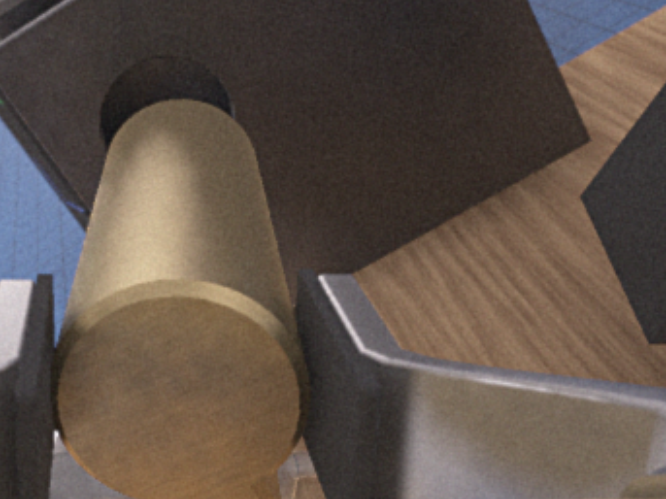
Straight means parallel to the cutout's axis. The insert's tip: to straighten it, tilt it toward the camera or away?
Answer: Toward, by 6°.

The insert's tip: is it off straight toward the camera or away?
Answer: Away, by 6°.

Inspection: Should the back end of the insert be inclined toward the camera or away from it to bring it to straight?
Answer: The back end should be inclined 6° away from the camera.

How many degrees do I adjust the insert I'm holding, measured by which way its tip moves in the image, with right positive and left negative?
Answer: -6°

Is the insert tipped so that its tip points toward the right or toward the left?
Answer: Its tip points toward the right.

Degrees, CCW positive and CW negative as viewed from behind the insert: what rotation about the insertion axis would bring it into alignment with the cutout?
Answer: 4°
